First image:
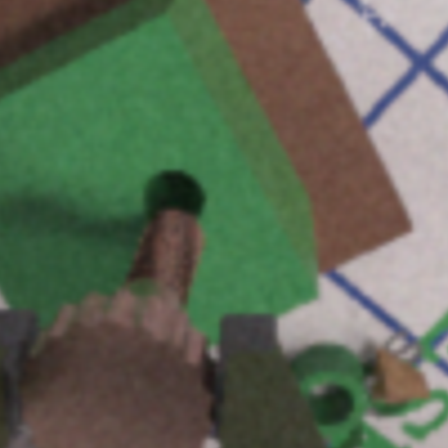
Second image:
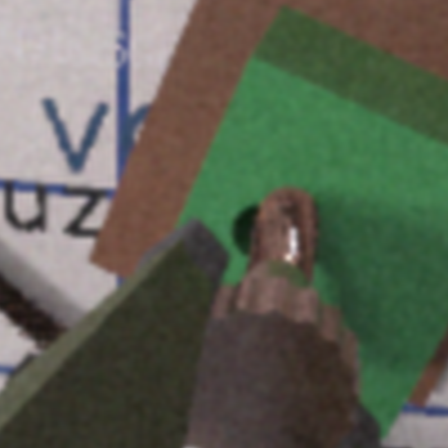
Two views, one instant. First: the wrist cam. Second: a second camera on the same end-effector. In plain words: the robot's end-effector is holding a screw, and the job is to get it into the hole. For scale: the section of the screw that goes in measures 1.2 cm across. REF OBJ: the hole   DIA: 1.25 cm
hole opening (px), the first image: (173, 199)
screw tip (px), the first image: (175, 236)
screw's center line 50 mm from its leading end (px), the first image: (134, 352)
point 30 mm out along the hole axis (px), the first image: (159, 258)
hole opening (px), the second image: (262, 233)
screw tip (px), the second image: (289, 213)
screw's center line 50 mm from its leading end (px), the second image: (269, 336)
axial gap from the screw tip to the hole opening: 1.1 mm
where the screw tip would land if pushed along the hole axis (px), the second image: (290, 211)
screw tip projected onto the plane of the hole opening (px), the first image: (175, 234)
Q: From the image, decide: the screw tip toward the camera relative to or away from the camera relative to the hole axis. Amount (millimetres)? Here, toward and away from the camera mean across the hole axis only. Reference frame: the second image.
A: toward, 6.3 mm
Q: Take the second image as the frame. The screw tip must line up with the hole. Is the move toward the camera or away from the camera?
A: away
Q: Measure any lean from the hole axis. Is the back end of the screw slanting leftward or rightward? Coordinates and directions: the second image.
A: It slants rightward.
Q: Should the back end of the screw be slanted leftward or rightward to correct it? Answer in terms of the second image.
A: It should be slanted leftward.
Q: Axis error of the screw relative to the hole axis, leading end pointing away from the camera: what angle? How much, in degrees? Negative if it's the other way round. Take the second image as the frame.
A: -2
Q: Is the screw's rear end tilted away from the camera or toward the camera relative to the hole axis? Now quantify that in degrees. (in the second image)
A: away, 2°
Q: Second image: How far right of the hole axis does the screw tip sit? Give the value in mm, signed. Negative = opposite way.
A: 4.1
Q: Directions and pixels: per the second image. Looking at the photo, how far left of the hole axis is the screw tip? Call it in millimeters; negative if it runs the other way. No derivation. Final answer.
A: -4.1
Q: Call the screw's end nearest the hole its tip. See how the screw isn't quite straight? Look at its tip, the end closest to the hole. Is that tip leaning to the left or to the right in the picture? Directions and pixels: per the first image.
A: Right
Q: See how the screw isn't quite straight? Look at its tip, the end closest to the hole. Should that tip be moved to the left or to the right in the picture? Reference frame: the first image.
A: Left
